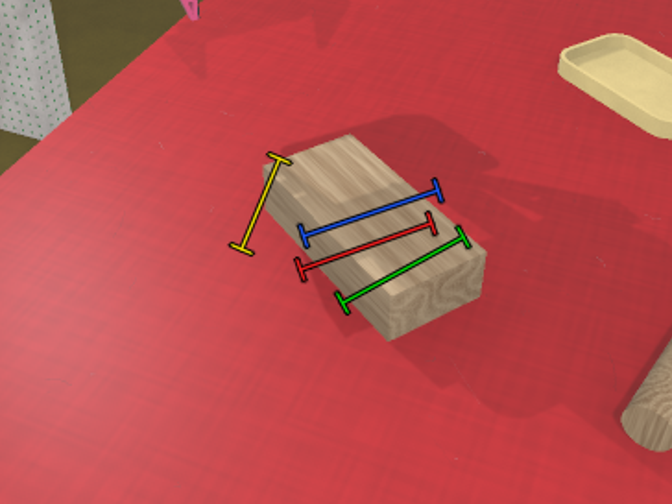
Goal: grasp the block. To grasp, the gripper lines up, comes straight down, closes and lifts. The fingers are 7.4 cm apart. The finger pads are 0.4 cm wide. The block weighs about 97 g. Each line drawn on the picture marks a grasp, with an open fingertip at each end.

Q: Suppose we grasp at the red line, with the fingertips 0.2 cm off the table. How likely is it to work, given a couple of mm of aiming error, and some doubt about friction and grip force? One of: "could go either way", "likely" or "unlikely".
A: likely
